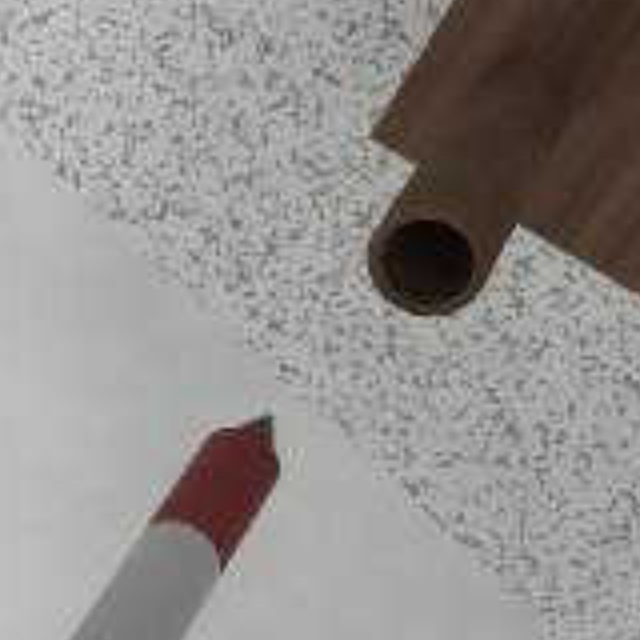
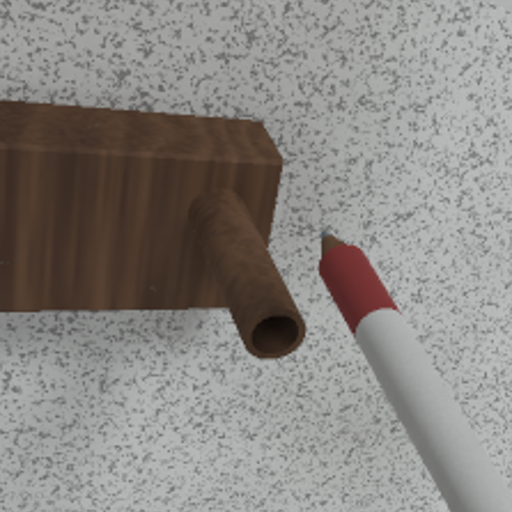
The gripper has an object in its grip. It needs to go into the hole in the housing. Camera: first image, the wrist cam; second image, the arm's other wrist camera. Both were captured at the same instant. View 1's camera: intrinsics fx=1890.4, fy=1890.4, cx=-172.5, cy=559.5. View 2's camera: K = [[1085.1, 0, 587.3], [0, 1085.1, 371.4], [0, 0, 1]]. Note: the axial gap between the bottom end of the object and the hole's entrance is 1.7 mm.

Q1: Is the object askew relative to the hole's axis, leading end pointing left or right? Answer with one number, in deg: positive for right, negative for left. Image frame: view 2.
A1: 0
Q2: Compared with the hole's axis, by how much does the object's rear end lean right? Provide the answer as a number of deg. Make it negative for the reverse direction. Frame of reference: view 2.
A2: 0
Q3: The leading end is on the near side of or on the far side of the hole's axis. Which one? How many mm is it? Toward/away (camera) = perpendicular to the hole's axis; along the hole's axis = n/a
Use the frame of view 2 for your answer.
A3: near side, 17 mm
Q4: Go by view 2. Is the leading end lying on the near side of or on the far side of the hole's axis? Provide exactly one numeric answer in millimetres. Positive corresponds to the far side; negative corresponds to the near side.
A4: -17
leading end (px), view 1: (269, 416)
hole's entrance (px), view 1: (427, 262)
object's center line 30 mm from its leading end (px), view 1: (172, 568)
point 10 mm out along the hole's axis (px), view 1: (400, 306)
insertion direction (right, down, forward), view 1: [0.47, -0.52, 0.72]
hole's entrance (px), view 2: (275, 334)
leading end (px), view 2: (323, 233)
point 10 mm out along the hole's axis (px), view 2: (291, 368)
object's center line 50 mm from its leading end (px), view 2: (432, 418)
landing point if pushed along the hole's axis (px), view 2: (320, 228)
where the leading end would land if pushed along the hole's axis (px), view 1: (274, 409)
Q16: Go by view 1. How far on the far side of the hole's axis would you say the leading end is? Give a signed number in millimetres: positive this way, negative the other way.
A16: 23
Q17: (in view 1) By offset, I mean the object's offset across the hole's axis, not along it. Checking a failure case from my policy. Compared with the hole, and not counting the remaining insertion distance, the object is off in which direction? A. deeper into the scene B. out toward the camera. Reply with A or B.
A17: A
